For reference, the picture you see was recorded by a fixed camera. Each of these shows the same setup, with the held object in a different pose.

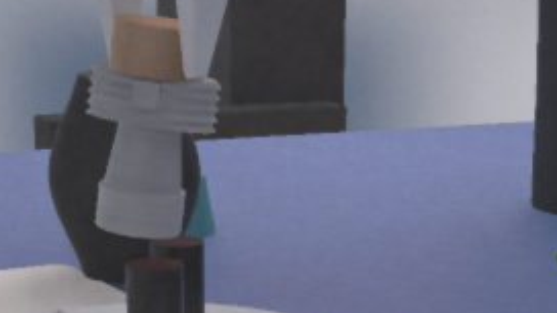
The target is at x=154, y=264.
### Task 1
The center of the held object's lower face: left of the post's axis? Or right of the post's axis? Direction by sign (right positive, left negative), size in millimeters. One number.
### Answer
-5.8

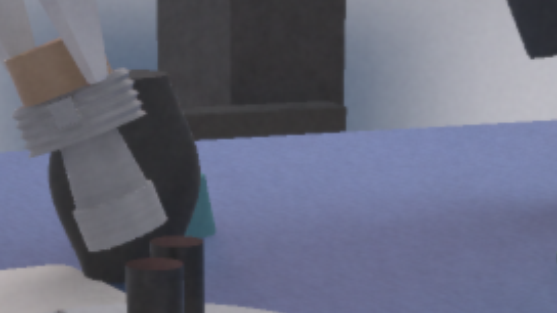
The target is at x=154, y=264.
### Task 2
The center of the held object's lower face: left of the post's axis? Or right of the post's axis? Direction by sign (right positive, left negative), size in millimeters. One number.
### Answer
-9.5

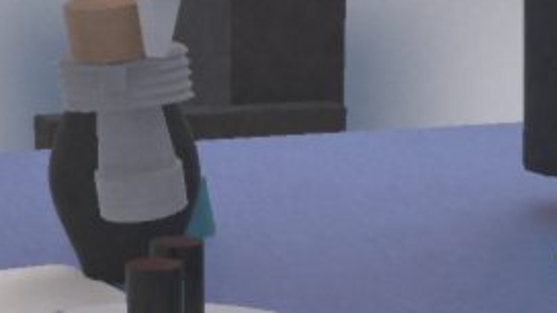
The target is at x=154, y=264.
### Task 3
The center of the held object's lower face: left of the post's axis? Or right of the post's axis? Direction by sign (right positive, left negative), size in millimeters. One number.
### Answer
-3.4

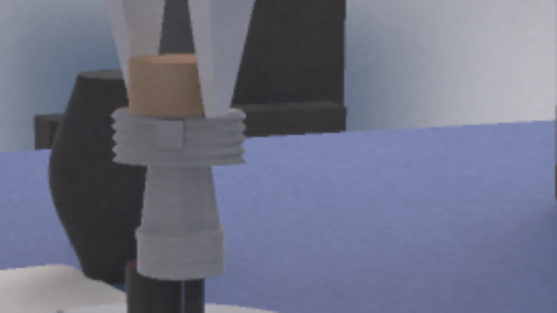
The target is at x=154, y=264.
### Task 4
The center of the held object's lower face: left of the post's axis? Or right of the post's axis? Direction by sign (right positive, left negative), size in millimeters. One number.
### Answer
9.5

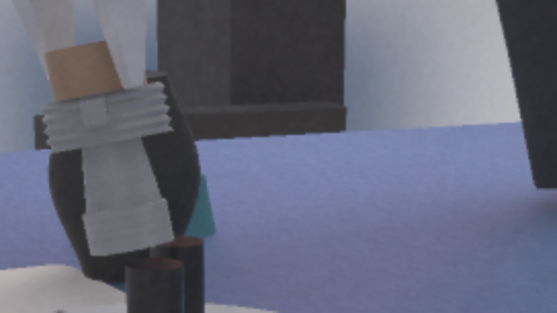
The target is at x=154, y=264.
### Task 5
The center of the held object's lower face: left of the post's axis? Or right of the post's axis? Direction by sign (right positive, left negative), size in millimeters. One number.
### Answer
-7.9

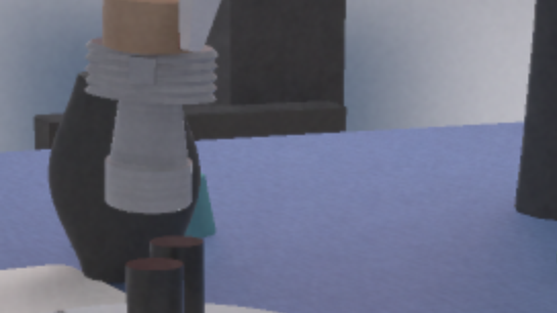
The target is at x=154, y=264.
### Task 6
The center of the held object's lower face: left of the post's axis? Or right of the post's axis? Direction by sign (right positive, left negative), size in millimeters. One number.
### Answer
-2.0

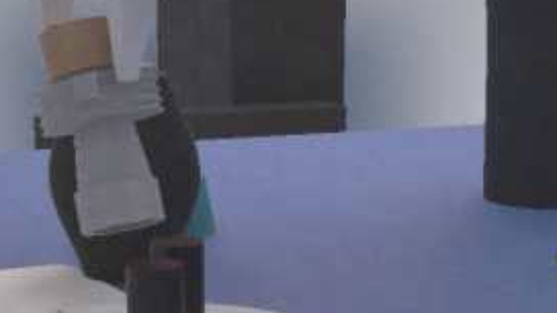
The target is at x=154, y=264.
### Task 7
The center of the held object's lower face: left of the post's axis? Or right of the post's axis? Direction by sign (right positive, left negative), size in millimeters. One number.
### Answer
-11.1

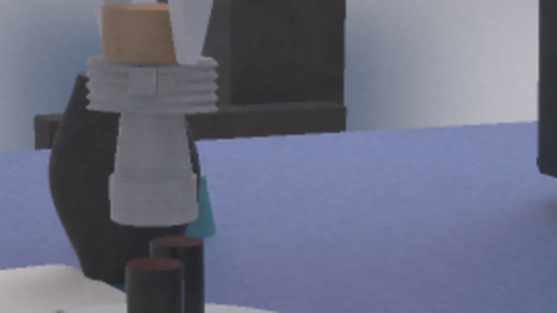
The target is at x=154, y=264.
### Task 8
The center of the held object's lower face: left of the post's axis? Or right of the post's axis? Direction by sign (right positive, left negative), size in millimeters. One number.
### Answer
0.0
